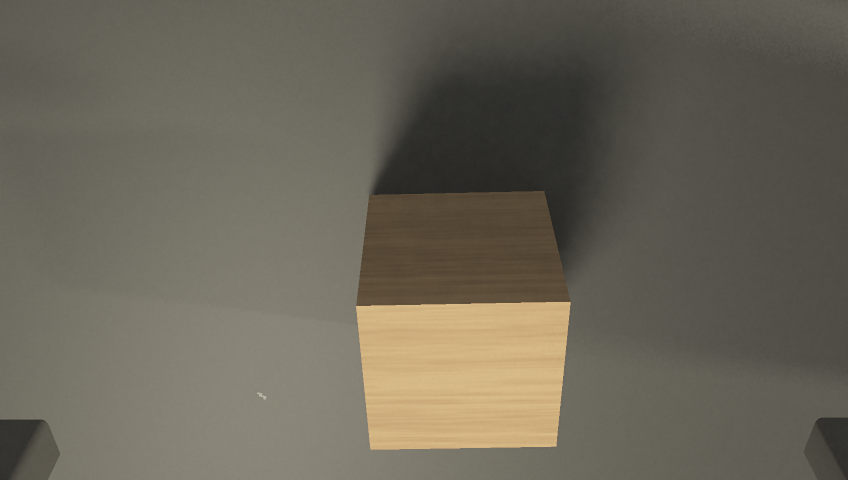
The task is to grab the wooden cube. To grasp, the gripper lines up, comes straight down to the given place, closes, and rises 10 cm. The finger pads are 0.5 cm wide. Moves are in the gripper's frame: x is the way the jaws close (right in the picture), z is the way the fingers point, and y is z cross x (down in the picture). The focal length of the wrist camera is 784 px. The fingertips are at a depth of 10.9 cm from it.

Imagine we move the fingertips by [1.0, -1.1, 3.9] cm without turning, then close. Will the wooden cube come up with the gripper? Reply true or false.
false

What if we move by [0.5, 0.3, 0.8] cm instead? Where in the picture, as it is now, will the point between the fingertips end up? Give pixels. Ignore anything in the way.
[465, 410]

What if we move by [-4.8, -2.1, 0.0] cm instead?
[42, 324]

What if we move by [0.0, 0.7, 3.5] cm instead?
[429, 310]
